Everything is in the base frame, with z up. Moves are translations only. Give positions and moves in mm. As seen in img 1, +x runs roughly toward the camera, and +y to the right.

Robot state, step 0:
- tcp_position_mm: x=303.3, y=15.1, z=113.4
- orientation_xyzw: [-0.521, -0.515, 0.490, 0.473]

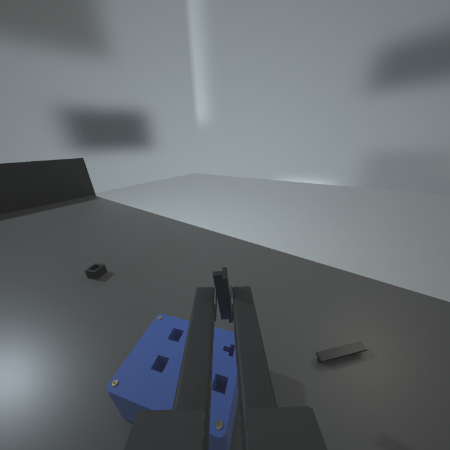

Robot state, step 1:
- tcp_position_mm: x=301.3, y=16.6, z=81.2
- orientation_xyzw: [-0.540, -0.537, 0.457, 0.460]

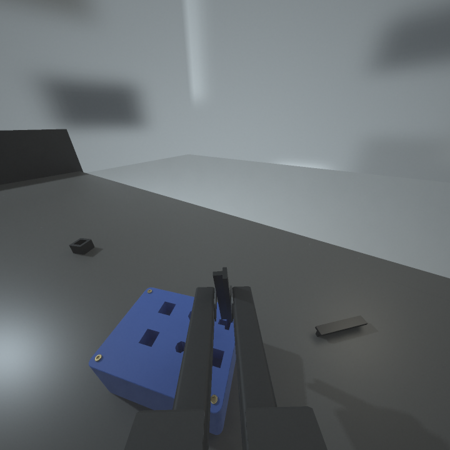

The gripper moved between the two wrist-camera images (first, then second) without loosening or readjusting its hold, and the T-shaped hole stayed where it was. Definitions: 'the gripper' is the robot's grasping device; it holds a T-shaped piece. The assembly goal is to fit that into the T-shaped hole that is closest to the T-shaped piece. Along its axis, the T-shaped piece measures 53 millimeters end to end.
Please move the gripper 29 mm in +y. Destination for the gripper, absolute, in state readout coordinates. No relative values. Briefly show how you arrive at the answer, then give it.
Now at x=301.3, y=16.6, z=81.2
Move by x=0.0, y=29.0, z=0.0
x: 301.3 + 0.0 = 301.3
y: 16.6 + 29.0 = 45.6
z: 81.2 + 0.0 = 81.2
Answer: x=301.3, y=45.6, z=81.2
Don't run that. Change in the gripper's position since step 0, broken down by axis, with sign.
x=-2.0, y=1.5, z=-32.2
